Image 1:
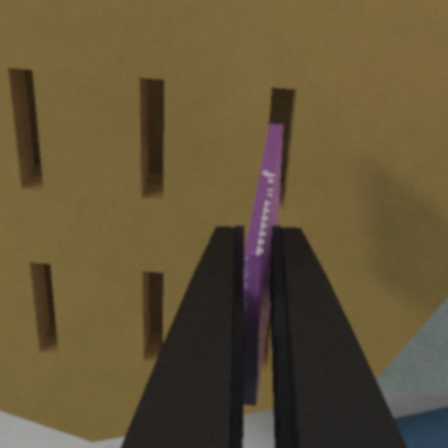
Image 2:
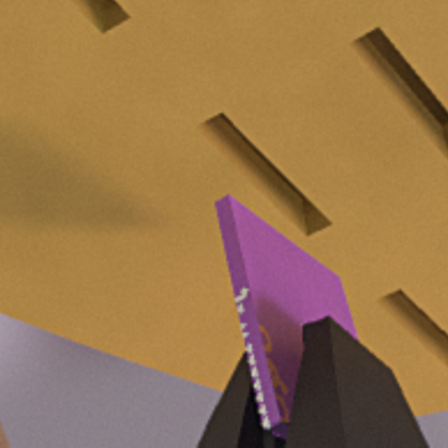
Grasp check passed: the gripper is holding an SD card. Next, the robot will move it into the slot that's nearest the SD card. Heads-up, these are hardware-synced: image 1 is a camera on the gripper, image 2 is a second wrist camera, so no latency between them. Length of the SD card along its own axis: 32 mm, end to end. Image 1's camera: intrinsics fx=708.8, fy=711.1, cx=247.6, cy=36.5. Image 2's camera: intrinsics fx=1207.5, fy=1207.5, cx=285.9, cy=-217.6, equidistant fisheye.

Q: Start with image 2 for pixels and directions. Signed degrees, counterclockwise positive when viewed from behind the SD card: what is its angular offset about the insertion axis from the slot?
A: +2

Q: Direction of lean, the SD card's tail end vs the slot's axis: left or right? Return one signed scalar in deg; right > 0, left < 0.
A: 7

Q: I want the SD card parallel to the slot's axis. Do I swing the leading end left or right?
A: right

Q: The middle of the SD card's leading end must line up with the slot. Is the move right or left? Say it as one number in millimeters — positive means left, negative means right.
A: 0.9

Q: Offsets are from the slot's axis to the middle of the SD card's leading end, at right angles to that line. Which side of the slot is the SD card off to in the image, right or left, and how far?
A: Right, 0.9 mm

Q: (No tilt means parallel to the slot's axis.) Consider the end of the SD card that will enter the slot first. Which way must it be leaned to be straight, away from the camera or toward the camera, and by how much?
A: Away from the camera, 3°

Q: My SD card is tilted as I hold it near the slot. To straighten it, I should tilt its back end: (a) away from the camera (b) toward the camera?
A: b
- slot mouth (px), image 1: [278, 151]
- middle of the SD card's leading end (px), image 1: [273, 188]
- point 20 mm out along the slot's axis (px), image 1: [277, 228]
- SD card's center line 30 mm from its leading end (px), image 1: [252, 321]
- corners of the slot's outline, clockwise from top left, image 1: [271, 87], [296, 89], [284, 209], [261, 207]
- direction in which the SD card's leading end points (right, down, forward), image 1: [0.12, -0.36, 0.93]
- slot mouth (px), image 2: [266, 178]
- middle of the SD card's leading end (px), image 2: [279, 240]
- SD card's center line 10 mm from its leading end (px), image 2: [296, 303]
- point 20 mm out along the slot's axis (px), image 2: [277, 295]
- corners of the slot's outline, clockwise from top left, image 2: [194, 126], [222, 112], [333, 223], [306, 236]
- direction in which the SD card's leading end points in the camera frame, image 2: [-0.19, -0.47, 0.86]
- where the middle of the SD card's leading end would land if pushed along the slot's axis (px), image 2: [273, 178]
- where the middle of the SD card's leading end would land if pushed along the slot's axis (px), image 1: [274, 148]
